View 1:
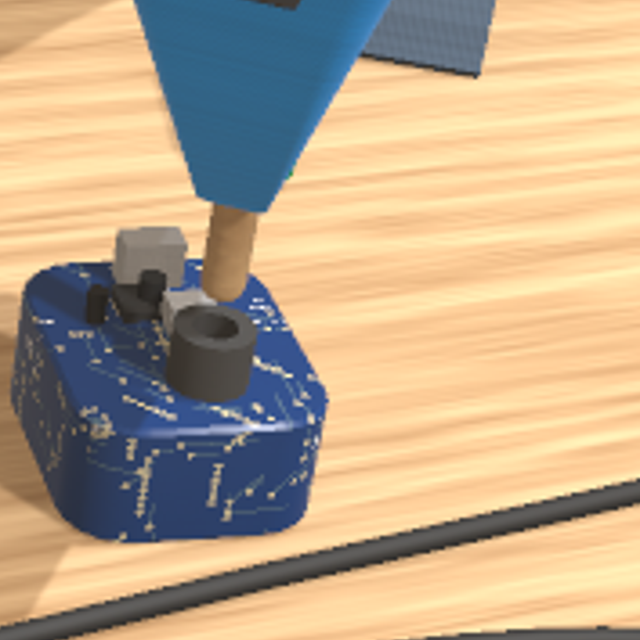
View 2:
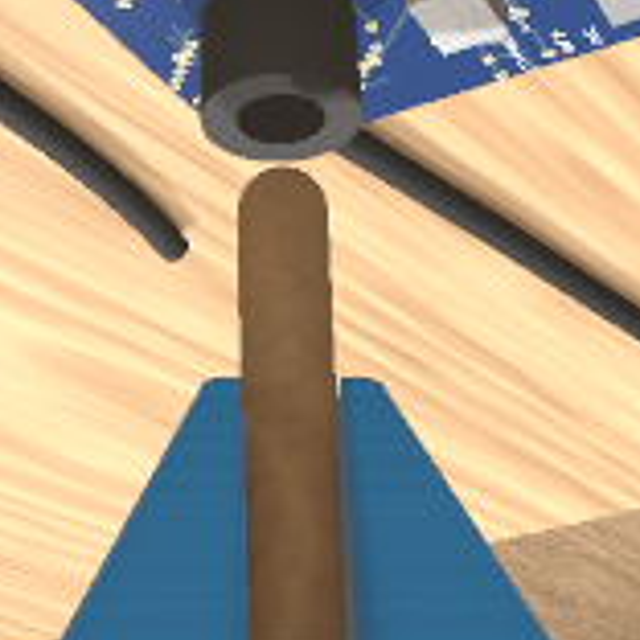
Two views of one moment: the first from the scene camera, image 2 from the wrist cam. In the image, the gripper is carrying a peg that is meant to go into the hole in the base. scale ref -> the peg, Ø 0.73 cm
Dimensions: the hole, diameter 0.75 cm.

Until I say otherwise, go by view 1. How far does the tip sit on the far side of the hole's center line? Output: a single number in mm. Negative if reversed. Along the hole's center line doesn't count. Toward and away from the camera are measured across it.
-0.1
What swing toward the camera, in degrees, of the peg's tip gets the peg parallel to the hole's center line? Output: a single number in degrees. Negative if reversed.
0
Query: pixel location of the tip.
[219, 298]
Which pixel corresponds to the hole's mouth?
[215, 326]
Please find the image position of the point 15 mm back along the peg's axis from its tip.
[234, 217]
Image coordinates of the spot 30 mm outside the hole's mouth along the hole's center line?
[243, 161]
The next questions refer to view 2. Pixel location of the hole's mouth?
[281, 119]
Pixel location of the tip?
[281, 173]
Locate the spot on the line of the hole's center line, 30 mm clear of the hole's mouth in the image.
[291, 461]
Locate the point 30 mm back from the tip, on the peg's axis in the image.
[292, 528]
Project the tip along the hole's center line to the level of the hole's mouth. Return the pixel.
[279, 119]
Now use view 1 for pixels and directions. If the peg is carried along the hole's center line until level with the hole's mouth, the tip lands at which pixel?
[215, 326]
